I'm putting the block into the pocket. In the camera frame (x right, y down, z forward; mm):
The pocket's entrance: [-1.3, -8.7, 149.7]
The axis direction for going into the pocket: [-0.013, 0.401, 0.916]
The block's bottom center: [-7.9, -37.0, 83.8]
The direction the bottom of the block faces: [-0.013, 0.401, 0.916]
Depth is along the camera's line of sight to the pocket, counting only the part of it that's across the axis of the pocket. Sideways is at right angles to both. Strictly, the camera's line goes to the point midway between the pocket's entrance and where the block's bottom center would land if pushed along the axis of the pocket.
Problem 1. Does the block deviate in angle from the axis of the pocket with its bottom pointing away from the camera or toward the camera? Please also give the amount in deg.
0°
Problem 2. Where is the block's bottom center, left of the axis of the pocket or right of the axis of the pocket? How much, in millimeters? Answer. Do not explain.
Left, 8 mm
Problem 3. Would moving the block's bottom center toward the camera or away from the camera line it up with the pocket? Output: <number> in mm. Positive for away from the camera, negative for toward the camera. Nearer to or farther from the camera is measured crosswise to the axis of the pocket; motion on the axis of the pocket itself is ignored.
0
